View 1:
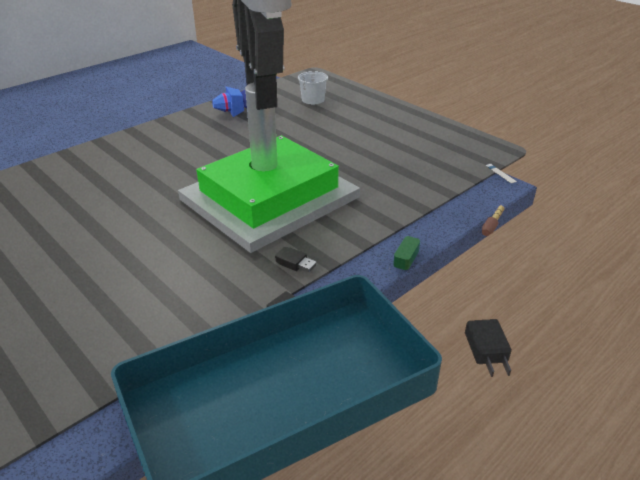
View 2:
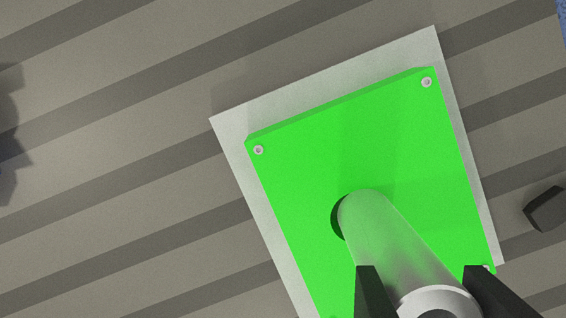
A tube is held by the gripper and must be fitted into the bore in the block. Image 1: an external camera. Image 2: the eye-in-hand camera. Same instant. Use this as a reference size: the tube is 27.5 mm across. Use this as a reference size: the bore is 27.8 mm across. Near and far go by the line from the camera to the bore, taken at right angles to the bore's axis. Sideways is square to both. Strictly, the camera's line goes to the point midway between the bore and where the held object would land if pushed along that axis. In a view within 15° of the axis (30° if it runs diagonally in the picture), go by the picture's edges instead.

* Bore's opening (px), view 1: (262, 164)
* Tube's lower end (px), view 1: (264, 164)
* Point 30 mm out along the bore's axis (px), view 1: (260, 138)
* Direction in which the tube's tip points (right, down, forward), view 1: [0.00, 0.80, 0.60]
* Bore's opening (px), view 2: (357, 218)
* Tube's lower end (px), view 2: (364, 214)
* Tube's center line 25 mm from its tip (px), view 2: (377, 236)
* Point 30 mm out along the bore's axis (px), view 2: (372, 245)
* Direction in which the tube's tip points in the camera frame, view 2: [-0.01, -0.22, 0.97]
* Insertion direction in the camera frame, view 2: [-0.01, -0.22, 0.97]
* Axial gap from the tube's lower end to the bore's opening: 0.6 mm
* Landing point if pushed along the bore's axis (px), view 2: (364, 214)
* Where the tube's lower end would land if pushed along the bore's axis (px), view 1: (264, 165)

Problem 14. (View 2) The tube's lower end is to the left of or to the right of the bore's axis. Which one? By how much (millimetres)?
3.9 mm right

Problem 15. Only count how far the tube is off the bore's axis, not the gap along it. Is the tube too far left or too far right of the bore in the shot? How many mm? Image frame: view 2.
Right, 3.9 mm
